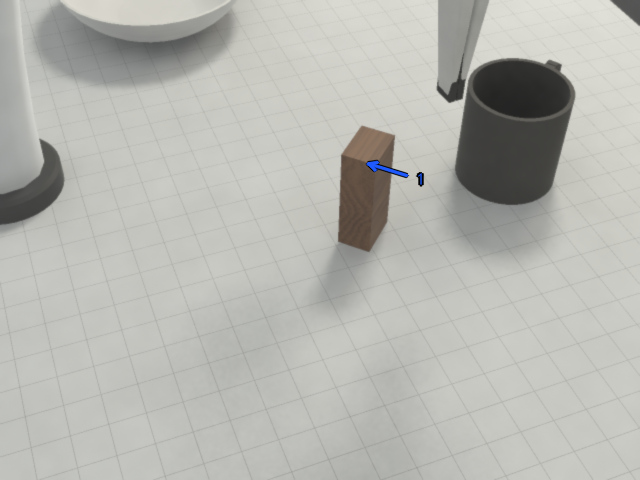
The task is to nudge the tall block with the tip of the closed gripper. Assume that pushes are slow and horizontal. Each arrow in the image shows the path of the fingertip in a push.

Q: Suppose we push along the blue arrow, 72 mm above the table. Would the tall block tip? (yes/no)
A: yes

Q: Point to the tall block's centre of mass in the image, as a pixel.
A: [365, 190]
